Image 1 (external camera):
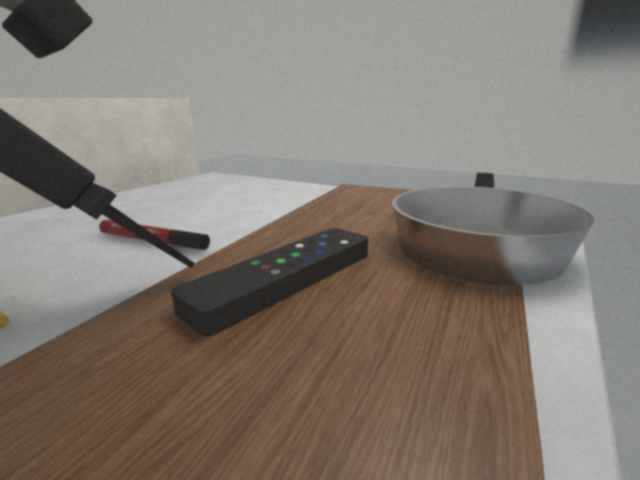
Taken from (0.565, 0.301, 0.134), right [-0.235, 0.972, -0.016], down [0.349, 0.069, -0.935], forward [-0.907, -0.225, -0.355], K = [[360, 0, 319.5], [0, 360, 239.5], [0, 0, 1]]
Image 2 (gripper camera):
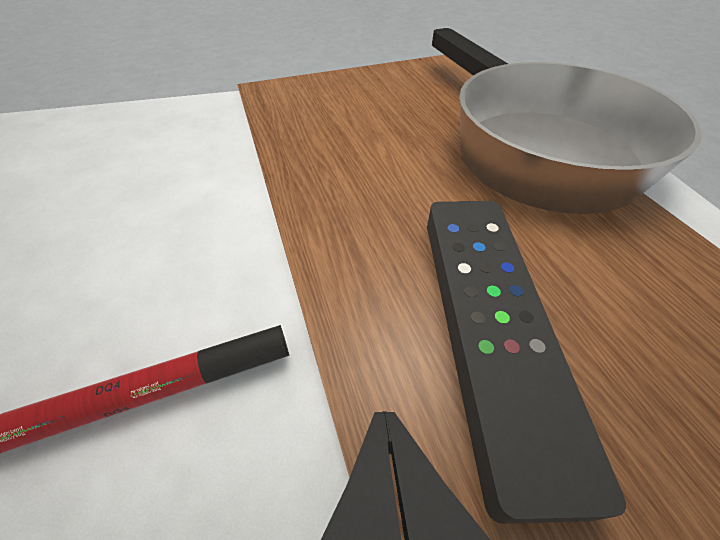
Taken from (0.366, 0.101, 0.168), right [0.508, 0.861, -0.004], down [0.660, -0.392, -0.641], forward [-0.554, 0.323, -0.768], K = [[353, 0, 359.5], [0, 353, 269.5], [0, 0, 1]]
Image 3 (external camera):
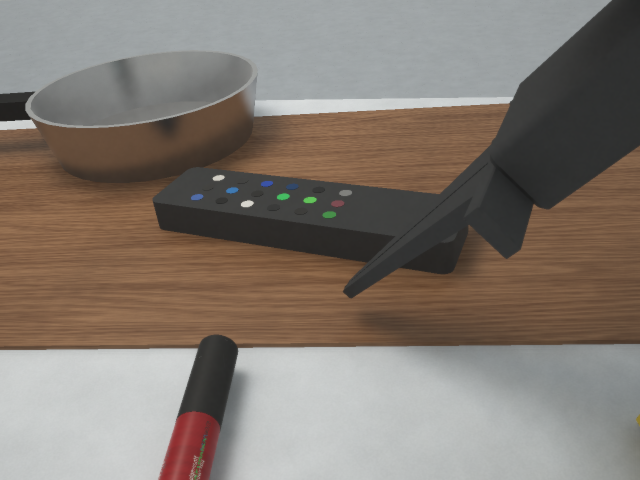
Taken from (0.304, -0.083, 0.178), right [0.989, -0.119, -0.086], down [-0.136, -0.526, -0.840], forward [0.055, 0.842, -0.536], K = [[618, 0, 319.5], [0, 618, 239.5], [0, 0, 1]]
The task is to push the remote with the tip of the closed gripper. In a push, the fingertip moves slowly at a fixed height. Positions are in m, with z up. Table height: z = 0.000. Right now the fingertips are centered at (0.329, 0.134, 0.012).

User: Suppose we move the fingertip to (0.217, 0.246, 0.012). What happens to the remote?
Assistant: It slides along with almost no turn.
